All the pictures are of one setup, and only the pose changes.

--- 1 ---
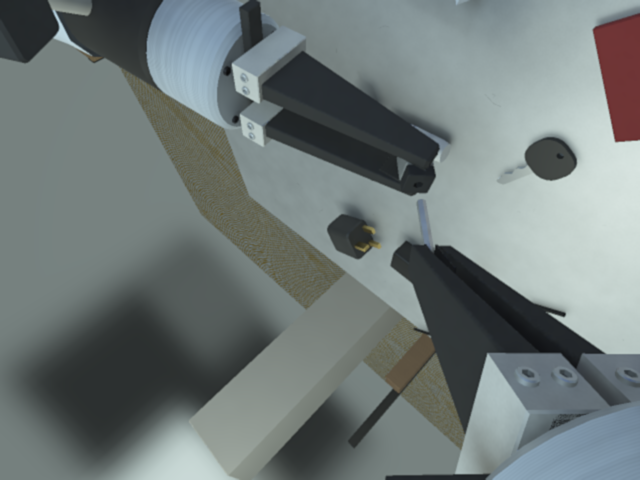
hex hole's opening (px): (418, 184)
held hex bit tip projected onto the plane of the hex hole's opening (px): (418, 184)

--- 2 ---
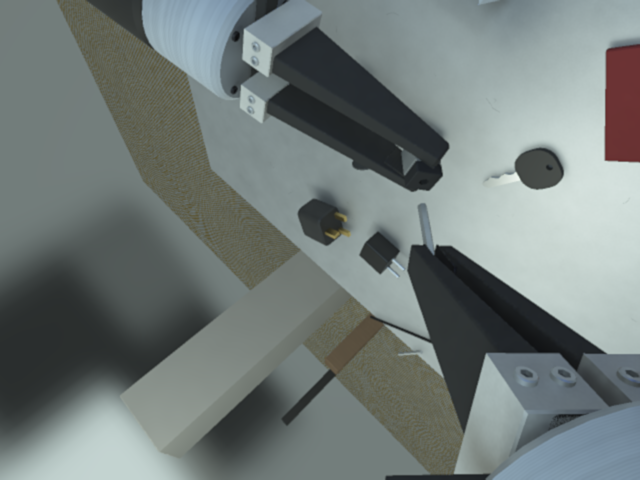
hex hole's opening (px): (423, 182)
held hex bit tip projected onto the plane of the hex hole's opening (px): (419, 186)

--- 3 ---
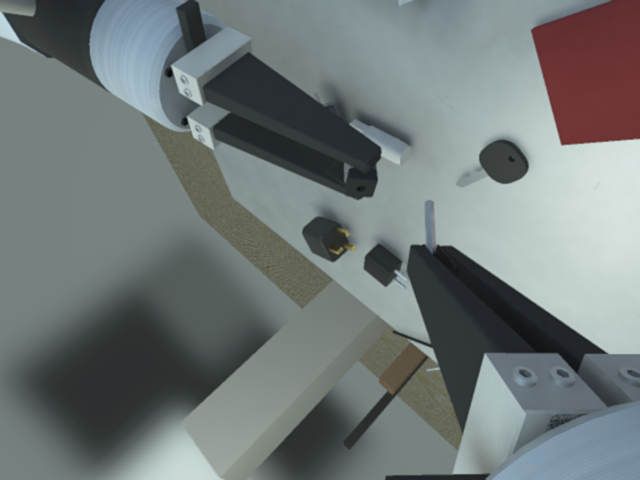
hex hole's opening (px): (361, 188)
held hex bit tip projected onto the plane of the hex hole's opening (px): (427, 191)

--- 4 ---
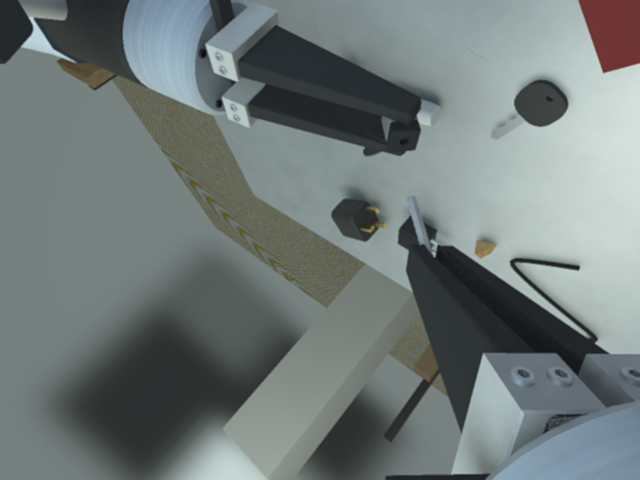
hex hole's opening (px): (404, 141)
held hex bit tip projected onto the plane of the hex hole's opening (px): (400, 152)

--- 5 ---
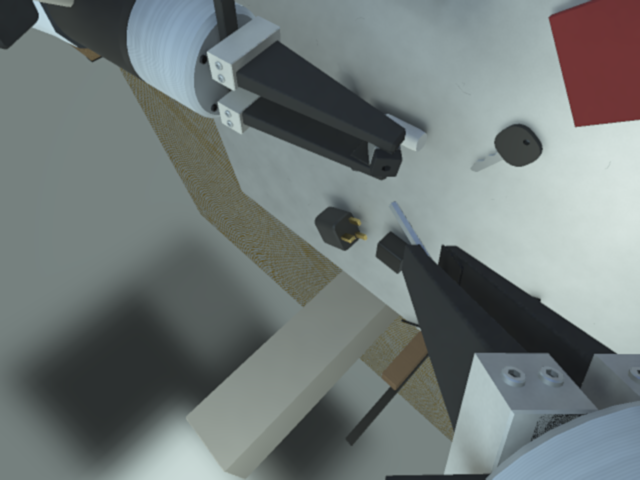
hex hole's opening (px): (386, 168)
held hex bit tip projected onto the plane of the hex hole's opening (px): (387, 163)

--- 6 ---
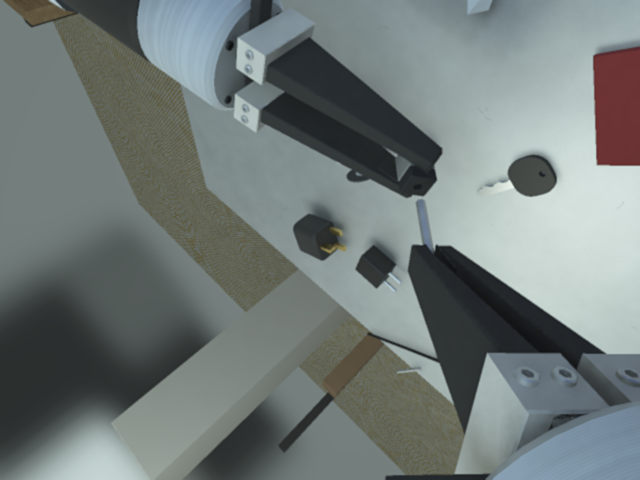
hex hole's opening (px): (418, 187)
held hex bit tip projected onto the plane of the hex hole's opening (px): (417, 187)

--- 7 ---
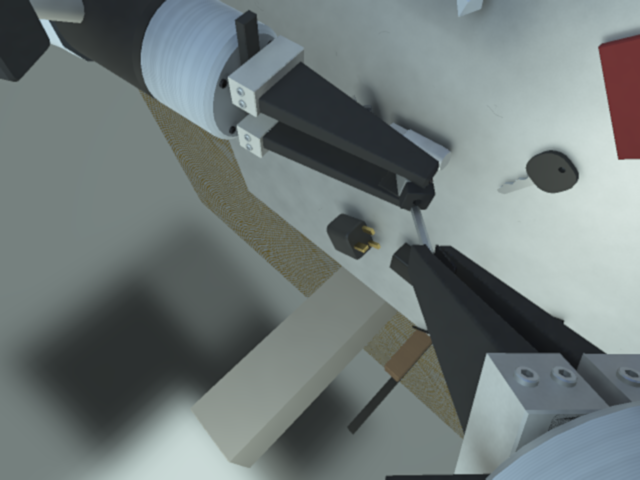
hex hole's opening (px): (417, 202)
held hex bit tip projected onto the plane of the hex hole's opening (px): (414, 206)

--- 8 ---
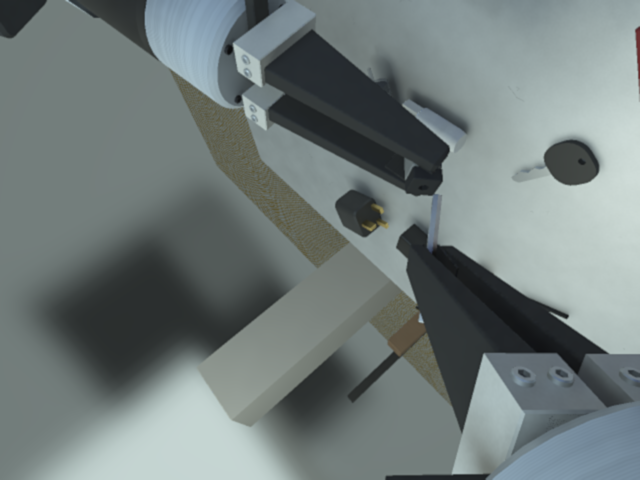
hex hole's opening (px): (423, 187)
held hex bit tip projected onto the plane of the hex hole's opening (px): (436, 188)
